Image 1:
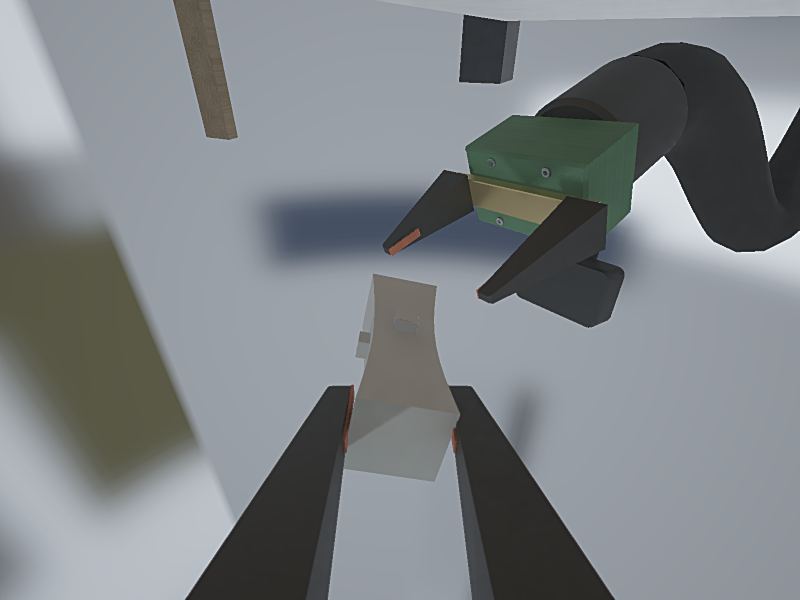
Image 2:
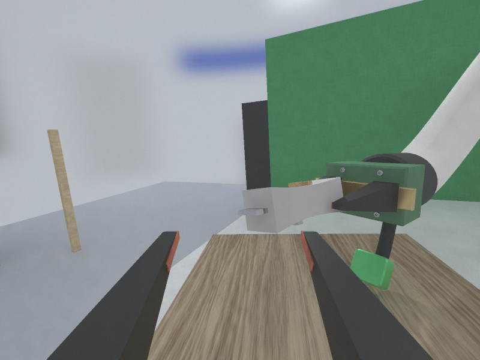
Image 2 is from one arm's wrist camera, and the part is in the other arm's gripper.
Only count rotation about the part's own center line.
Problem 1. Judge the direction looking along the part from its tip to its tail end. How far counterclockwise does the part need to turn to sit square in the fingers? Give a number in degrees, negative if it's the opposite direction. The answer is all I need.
-12
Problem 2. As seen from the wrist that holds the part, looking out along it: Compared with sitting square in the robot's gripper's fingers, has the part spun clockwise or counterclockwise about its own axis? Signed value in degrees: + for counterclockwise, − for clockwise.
-12
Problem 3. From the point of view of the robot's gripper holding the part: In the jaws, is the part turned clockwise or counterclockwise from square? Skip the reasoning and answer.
Clockwise
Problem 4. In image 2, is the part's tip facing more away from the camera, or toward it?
Toward
